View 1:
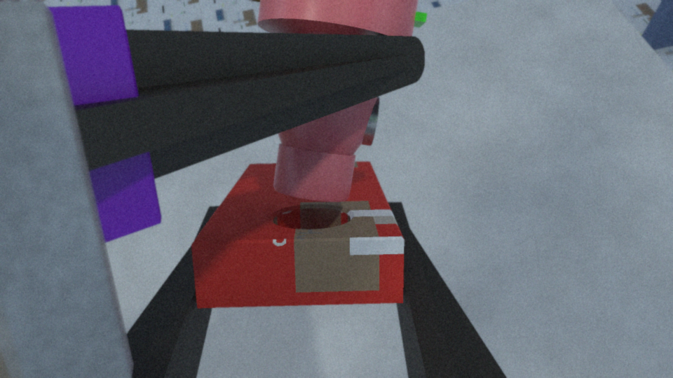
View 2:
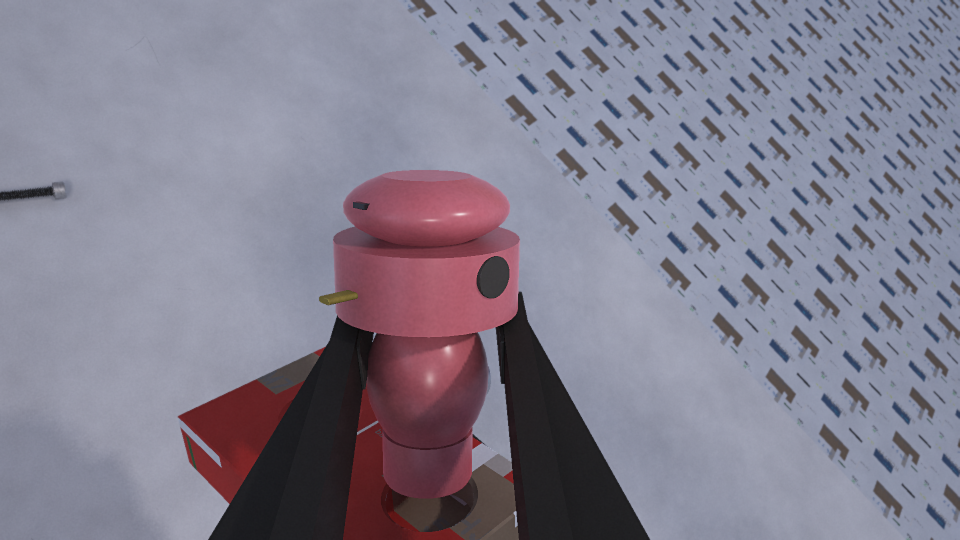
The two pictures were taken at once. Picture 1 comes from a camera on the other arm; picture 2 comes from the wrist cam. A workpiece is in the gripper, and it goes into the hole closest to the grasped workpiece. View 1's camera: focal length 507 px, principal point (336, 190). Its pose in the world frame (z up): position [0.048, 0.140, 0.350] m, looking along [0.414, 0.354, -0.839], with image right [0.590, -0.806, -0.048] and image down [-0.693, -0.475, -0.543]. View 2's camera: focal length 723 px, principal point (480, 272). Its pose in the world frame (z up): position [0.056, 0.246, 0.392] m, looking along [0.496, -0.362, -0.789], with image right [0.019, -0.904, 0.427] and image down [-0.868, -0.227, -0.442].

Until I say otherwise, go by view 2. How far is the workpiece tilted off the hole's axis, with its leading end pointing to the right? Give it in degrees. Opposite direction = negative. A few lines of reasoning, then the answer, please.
Leading end at (427, 475)
50 mm back along its center line: (427, 252)
If it were straight, that would be at (413, 269)
The difference has a component of 15.8 px to the right
At about 5.17 px/mm, that's 15.8 / 5.17 = 3.1 mm
Its tail end leans asin(3.1 / 50) = 4° that way, so its leading end points to the left
=> -4
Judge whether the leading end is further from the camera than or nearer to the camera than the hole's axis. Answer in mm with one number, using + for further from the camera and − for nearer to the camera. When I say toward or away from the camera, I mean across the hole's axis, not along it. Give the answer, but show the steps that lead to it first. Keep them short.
View 2: leading end at (427, 475), hole at (429, 495)
View 1: leading end at (311, 194), hole at (311, 215)
Let g be the gap along the axis, d the offset away from view 2's camera, and s the offset to the right in view 2
s ≈ -0.1 mm
In view 2 it looks 4.2 mm out along the axis: 0.73 g + 0.69 d = 4.2
In view 1 it looks 5.4 mm out along the axis: 0.95 g + 0.23 d - 0.19 s = 5.4
Solving: g = 5.6 mm, d = 0.1 mm
=> 0.1
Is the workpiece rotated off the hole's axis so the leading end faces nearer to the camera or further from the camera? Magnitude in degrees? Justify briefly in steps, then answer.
Leading end at (427, 475)
50 mm back along its center line: (427, 252)
If it were straight, that would be at (413, 269)
The difference has a component of 21.5 px further from the camera
At about 2.2 px/mm, that's 21.5 / 2.2 = 9.8 mm
Its tail end leans asin(9.8 / 50) = 11° that way, so its leading end points nearer to the camera
=> Nearer, 11 degrees
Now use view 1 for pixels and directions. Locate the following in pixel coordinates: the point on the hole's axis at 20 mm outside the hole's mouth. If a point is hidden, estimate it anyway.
(309, 137)
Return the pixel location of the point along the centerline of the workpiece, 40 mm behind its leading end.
(334, 31)
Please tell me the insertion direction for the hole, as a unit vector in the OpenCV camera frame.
[0.02, 0.97, 0.25]
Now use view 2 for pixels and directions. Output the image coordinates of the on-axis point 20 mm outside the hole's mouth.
(424, 422)
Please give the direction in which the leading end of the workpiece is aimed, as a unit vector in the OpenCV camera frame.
[-0.02, 0.97, 0.26]
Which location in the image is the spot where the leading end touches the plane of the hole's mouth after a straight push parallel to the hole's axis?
(429, 494)
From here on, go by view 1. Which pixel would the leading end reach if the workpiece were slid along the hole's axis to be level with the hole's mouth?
(311, 215)
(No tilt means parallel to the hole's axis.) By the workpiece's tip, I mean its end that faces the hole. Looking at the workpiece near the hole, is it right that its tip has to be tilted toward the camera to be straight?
No
